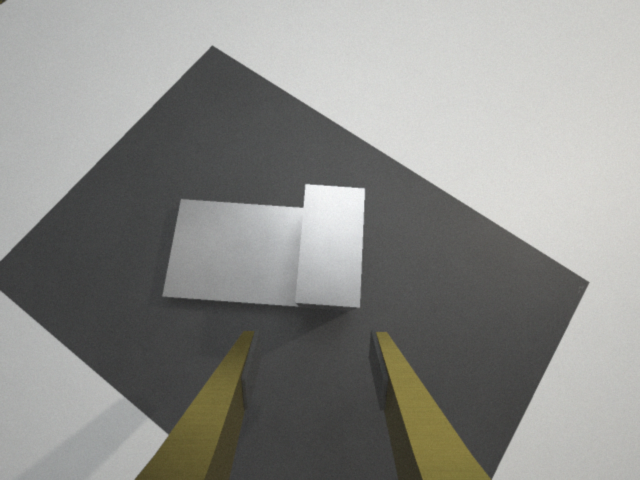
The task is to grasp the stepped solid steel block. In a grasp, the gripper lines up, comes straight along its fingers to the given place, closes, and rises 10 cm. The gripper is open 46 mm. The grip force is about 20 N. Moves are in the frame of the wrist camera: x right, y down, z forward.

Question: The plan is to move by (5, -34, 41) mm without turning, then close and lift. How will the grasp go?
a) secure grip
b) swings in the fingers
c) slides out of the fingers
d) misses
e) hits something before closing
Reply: a

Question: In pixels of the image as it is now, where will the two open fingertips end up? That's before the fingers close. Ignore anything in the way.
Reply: (283, 257) and (367, 258)
